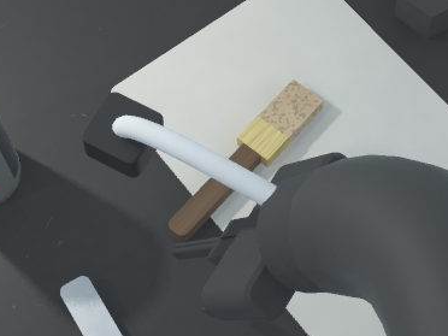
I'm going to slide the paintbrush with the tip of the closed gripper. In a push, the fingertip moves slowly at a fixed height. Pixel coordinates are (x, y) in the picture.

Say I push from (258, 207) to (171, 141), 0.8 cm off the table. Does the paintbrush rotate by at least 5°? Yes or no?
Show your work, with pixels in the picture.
In the picture, it goes mostly left.
The center of mass is at (251, 153).
The push's line passes below the center of mass.
Pushing left, below the center of mass, turns it clockwise.
Answer: Yes
